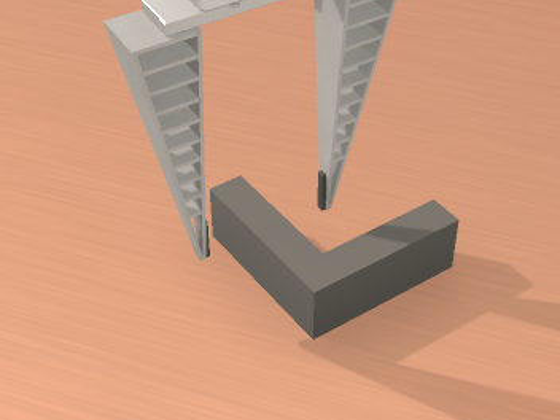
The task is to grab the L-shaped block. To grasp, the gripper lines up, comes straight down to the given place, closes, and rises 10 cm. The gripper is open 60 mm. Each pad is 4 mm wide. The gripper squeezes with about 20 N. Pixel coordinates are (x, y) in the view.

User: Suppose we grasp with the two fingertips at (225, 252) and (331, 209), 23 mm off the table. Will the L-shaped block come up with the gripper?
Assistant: Yes.
